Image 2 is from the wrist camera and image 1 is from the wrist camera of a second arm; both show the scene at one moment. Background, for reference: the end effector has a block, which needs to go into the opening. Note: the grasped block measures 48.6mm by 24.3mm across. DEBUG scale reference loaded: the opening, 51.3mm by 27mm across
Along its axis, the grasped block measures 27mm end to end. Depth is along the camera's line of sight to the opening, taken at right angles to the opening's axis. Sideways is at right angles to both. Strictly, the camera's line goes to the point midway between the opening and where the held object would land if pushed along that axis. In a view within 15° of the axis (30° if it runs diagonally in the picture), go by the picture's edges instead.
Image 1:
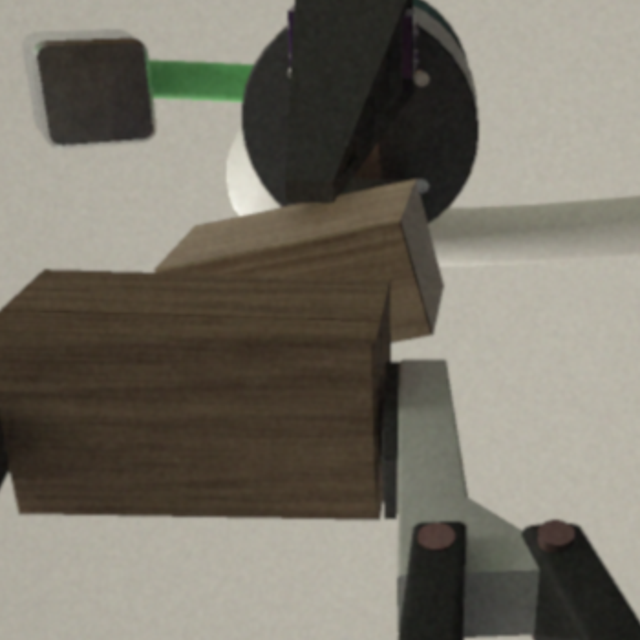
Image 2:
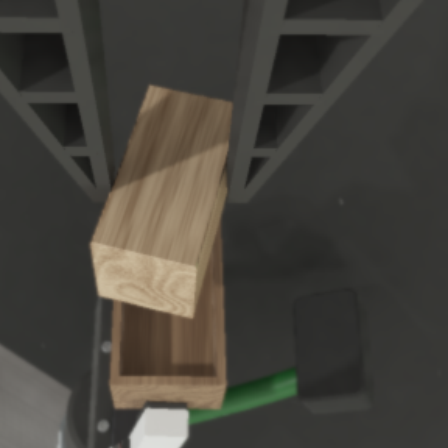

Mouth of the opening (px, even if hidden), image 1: x=226, y=360
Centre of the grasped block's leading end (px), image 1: x=295, y=303
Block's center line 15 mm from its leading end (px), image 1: x=310, y=275
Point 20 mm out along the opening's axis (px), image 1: x=251, y=313
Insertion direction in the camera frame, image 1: [0.04, 0.45, -0.89]
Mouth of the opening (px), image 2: x=168, y=290
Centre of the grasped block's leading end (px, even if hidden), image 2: x=170, y=227
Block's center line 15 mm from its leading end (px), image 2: x=171, y=196
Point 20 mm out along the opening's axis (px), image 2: x=168, y=259
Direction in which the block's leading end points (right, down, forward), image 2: [-0.01, 0.53, 0.85]
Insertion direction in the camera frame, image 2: [-0.01, 0.49, 0.87]
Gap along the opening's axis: 24.1 mm
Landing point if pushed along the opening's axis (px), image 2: x=170, y=266
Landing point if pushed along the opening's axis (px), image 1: x=271, y=359

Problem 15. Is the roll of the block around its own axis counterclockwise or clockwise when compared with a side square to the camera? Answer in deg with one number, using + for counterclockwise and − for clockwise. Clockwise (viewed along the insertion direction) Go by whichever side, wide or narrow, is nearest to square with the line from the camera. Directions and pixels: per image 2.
-14

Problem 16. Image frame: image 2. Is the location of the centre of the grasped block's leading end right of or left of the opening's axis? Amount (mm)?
0.4 mm right

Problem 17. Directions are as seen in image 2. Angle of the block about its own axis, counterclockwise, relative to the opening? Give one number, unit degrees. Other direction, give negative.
-15

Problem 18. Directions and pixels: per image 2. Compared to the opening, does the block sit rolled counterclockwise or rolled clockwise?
Clockwise

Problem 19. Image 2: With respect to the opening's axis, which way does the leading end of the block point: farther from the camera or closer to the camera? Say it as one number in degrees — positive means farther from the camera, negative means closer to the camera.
-2

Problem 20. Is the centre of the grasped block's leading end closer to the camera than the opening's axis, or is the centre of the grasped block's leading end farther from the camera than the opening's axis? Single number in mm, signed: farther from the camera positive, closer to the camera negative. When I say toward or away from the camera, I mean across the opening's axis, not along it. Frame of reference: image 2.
7.5

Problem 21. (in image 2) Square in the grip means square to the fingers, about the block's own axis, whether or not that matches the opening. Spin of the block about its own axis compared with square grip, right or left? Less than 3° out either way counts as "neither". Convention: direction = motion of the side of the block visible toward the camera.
Left

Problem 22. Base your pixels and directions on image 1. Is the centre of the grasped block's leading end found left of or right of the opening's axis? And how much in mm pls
6.6 mm right

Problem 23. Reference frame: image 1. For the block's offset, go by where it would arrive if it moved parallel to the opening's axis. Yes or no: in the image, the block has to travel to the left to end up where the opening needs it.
Yes
